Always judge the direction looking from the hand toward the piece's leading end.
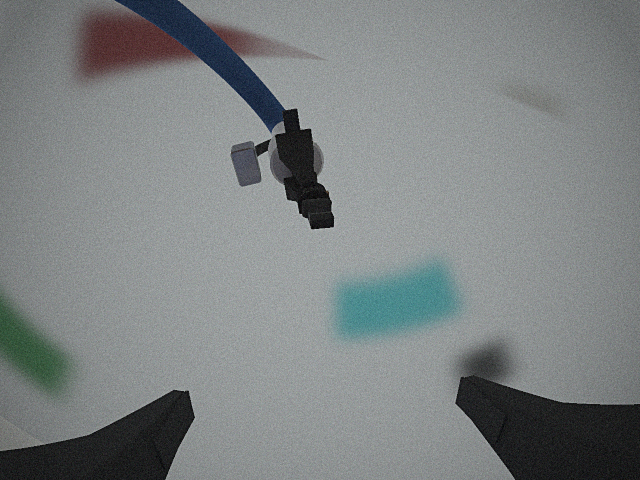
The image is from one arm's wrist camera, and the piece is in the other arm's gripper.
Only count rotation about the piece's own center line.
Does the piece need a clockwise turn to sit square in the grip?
yes
